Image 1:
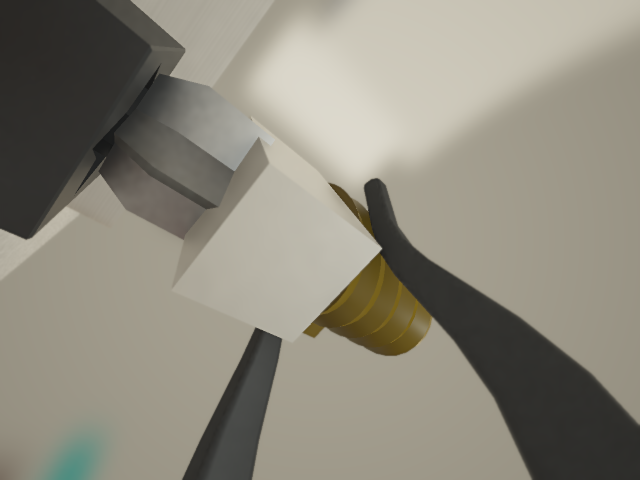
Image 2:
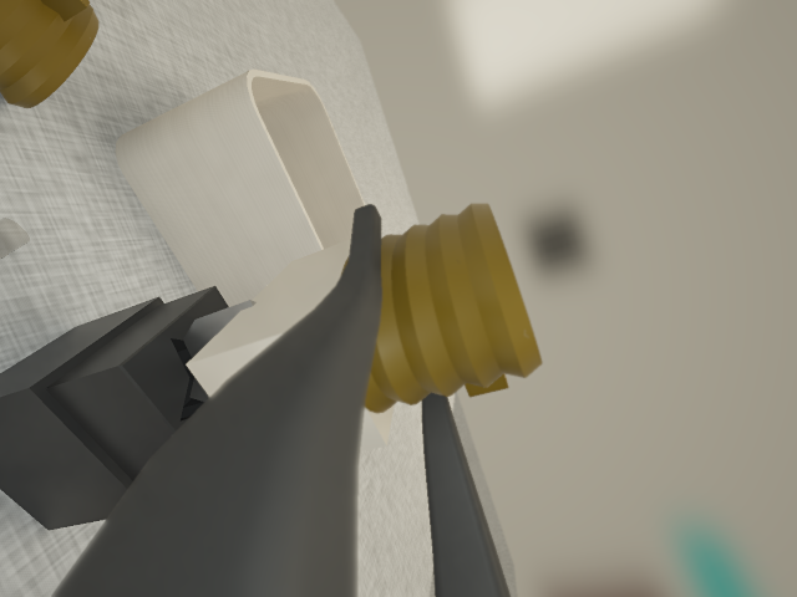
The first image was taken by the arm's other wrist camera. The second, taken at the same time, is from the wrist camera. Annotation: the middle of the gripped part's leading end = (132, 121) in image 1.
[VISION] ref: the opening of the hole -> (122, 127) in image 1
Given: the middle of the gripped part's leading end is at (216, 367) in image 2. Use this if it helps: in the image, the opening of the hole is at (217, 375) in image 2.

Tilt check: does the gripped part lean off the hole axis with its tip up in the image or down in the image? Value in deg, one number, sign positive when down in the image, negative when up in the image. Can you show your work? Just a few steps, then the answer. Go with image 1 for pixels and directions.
Tip at (132, 121)
50 mm back along its center line: (321, 246)
If it were straight, that would be at (317, 248)
The difference has a component of 3.8 px up in the image
At about 3.7 px/mm, that's 3.8 / 3.7 = 1.0 mm
Its rear end leans asin(1.0 / 50) = 1° that way, so its tip points down in the image
Answer: 1
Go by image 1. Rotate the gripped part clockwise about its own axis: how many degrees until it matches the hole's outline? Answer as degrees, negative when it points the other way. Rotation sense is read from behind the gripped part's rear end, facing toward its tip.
-1
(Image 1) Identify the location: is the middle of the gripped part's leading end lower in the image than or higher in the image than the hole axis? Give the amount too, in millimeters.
higher, 2.0 mm
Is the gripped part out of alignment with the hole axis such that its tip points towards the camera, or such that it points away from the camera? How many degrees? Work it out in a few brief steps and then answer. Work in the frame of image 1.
If it were straight, the gripped part would be seen about 85° from end-on
It's seen about 84° from end-on
Its rear end leans 85 - 84 = 1° towards the camera, so its tip points away from the camera
Answer: away, 1°
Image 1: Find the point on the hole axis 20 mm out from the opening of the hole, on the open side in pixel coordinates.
(214, 189)
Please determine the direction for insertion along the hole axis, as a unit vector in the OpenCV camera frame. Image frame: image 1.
[-0.70, -0.50, -0.50]
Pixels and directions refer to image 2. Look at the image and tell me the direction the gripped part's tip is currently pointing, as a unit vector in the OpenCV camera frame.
[-0.92, 0.30, 0.26]
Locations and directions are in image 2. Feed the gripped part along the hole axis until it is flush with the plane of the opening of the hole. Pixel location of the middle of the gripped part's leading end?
(214, 367)
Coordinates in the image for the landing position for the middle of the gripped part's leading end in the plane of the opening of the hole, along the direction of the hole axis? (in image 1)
(129, 119)
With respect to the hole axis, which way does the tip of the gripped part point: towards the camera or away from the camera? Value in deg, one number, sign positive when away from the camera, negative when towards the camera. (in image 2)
1
